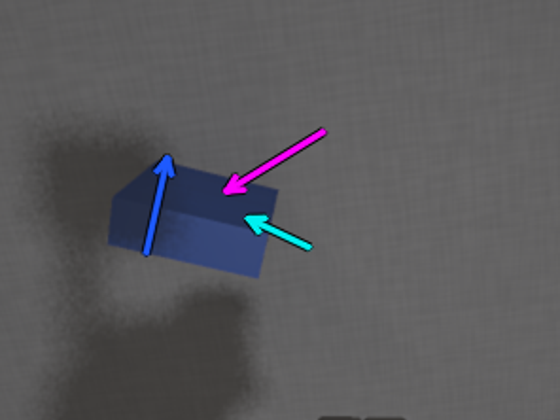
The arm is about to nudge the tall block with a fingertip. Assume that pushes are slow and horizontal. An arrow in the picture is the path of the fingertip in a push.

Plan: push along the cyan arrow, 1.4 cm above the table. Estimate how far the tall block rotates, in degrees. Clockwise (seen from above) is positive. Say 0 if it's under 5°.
0

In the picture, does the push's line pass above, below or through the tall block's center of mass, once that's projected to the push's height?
Through it

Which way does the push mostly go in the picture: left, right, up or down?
left

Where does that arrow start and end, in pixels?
From (308, 247) to (248, 218)
